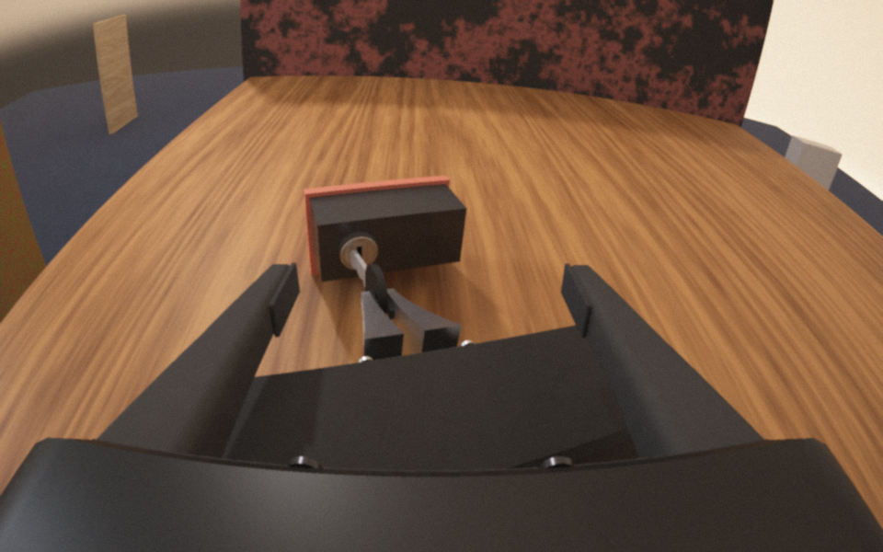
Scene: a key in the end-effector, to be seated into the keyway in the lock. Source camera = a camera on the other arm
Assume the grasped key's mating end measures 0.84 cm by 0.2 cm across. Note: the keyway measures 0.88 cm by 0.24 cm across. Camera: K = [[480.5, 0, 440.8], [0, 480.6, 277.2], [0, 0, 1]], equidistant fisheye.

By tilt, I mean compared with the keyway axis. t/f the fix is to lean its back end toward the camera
false
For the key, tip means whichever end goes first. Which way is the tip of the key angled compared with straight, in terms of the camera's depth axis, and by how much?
Away from the camera, 8.8°
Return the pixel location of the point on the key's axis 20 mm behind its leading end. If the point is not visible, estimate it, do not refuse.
(363, 273)
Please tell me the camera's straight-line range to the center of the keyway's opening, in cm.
22.9 cm
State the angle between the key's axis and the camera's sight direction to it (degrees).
27.1
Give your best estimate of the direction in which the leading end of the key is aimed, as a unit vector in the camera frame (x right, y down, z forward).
[-0.41, -0.42, 0.81]
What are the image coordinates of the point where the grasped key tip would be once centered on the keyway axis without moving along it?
(359, 254)
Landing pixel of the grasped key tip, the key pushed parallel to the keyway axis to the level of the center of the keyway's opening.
(352, 255)
